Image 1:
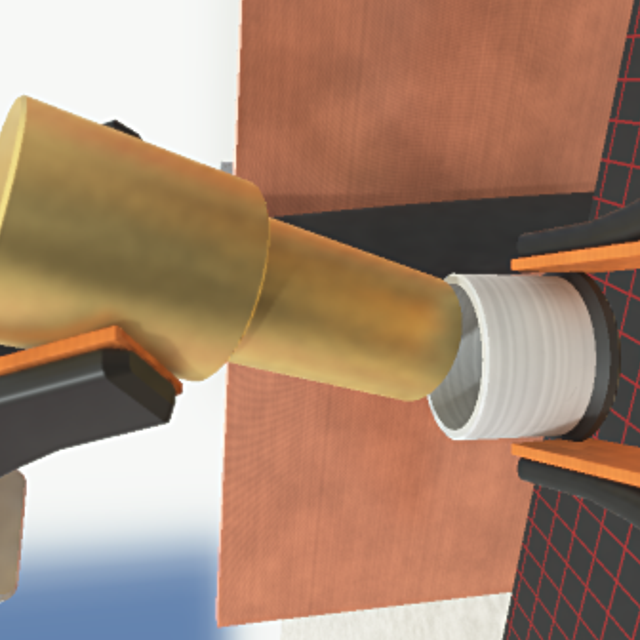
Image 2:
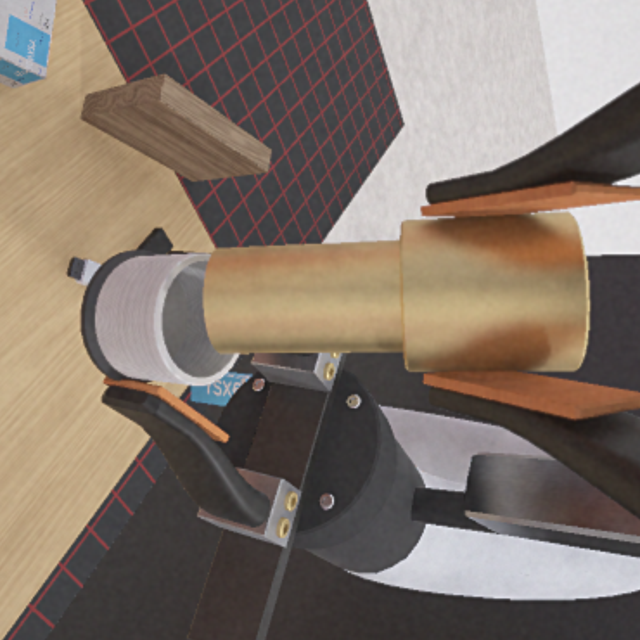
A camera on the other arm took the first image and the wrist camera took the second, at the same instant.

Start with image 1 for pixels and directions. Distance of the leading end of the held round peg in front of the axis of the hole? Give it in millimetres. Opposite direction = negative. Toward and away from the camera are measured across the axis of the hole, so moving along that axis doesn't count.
-2
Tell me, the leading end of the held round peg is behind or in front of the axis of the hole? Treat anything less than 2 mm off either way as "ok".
behind
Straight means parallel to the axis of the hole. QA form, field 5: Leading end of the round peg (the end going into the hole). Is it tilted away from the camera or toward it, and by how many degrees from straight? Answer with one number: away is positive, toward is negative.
20°
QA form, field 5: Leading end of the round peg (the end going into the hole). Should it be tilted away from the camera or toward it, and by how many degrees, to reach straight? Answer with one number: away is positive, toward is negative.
-20°
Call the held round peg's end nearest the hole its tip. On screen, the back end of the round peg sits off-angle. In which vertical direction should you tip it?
Down
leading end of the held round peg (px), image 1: (417, 338)
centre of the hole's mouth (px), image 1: (450, 356)
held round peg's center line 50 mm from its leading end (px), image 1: (139, 258)
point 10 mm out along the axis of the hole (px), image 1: (396, 357)
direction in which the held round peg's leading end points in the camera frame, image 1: [0.80, 0.22, 0.56]
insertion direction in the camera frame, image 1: [0.96, 0.00, 0.27]
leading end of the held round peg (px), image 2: (222, 300)
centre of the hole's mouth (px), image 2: (205, 319)
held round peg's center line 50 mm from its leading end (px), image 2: (466, 293)
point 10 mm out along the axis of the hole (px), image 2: (240, 320)
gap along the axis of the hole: 5 mm
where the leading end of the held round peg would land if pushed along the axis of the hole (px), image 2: (203, 300)
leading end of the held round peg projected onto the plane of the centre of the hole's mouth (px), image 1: (445, 338)
